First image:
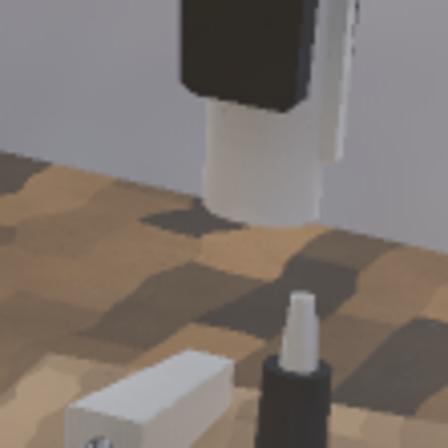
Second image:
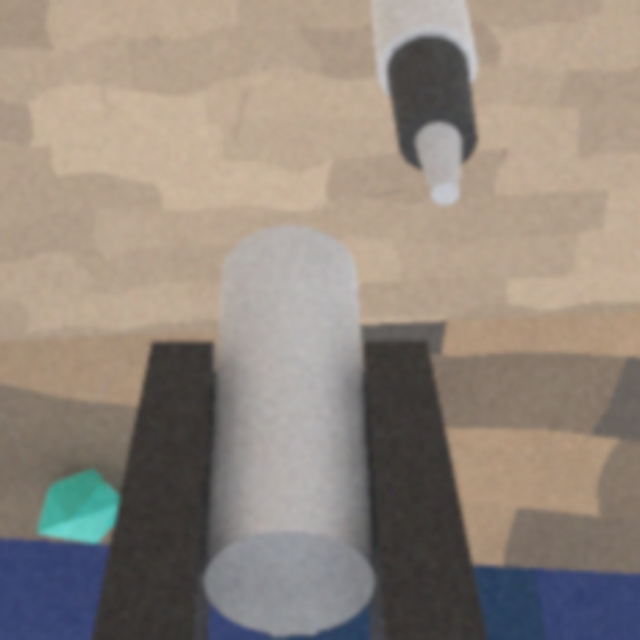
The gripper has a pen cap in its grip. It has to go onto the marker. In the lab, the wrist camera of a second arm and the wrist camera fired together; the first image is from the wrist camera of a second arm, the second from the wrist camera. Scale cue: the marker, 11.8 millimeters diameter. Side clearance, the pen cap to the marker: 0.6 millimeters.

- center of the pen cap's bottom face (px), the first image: [261, 211]
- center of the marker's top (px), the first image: [303, 296]
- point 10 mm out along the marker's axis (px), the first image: [308, 231]
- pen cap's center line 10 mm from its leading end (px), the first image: [266, 137]
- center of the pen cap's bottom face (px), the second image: [289, 275]
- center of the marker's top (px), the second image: [445, 193]
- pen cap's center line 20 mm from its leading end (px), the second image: [289, 405]
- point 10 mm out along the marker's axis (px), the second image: [453, 246]
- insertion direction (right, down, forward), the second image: [0.00, -0.61, 0.79]
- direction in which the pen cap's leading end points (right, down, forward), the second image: [0.00, -0.61, 0.79]
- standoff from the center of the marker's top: 0.017 m
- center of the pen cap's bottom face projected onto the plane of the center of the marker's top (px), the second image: [289, 182]
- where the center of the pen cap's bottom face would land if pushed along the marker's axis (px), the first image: [253, 331]

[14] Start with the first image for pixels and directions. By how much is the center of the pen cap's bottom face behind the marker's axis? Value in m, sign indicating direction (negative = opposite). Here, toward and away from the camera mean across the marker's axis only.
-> -0.019

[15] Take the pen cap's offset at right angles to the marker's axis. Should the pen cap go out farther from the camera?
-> Yes

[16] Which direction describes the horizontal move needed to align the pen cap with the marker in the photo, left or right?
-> Right

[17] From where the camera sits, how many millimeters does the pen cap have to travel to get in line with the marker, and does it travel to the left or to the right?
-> 7 mm, to the right

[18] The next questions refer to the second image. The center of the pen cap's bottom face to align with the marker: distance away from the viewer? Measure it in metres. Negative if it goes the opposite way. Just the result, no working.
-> 0.004
